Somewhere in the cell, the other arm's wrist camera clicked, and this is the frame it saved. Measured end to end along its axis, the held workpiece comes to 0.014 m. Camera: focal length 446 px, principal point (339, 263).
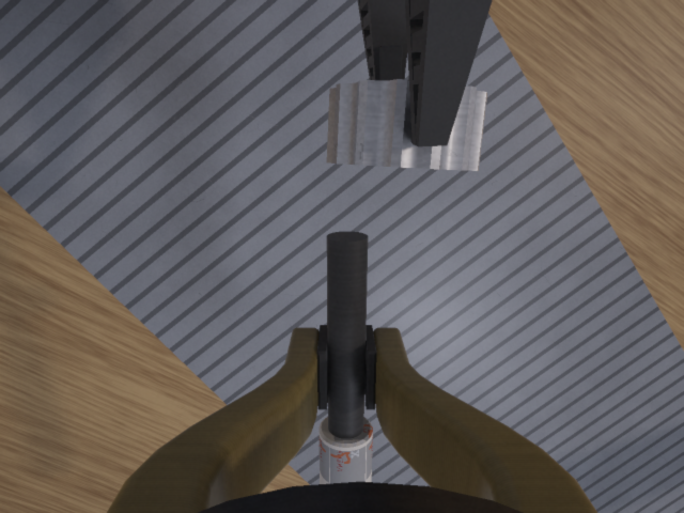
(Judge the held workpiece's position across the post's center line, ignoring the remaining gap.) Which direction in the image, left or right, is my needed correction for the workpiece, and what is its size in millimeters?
Left, 10.7 mm

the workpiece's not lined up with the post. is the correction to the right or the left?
to the left

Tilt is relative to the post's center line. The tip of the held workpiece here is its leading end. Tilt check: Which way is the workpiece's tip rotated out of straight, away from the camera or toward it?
The tip is rotated 5° toward the camera.

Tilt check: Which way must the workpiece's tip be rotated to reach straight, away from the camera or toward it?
The tip must be rotated 5° away from the camera.

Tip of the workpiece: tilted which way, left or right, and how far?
2° to the left
